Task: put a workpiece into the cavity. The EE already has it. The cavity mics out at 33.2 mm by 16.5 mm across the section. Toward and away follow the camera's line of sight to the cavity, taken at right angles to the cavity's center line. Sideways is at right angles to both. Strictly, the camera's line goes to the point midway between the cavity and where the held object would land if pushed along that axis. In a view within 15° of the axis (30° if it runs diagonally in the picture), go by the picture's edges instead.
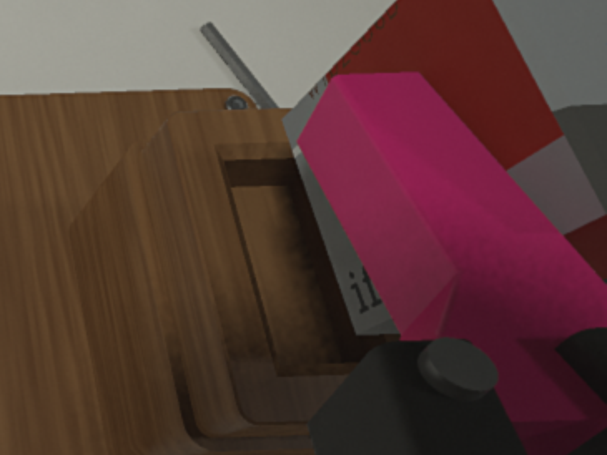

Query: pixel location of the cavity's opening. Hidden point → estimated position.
(310, 250)
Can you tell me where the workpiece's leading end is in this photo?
(367, 221)
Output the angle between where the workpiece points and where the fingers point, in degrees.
73°
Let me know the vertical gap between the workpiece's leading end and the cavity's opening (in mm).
14 mm
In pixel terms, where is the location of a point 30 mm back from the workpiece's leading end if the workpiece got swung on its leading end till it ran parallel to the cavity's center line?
(546, 113)
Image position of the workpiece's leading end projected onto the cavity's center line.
(366, 217)
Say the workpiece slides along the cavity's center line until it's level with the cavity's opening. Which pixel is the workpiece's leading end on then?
(311, 254)
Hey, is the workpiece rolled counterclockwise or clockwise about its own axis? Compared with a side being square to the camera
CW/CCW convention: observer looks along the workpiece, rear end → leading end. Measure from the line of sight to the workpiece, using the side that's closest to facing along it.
clockwise
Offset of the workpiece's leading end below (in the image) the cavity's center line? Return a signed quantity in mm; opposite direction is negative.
1
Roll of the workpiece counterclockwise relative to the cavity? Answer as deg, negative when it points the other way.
0
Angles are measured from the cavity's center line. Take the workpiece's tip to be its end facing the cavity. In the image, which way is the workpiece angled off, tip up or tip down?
Tip down
